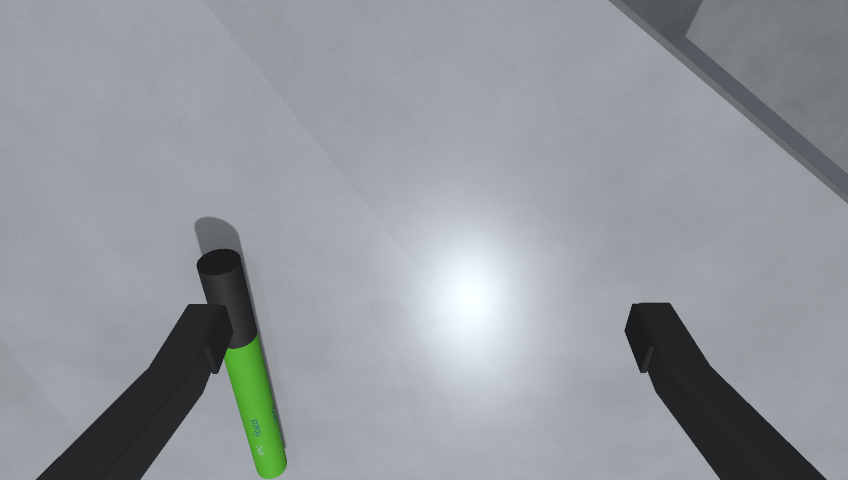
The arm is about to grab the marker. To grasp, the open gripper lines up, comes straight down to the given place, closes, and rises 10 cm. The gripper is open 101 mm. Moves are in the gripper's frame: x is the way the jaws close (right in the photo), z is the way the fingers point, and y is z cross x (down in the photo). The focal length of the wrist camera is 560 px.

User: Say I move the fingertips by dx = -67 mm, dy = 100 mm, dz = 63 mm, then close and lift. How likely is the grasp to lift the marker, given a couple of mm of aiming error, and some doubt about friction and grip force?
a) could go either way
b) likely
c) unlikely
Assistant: a

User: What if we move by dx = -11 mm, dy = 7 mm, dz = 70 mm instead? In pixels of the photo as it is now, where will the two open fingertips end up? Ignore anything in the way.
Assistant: (256, 193) and (536, 192)

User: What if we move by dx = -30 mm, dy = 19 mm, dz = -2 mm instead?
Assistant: (132, 371) and (502, 371)
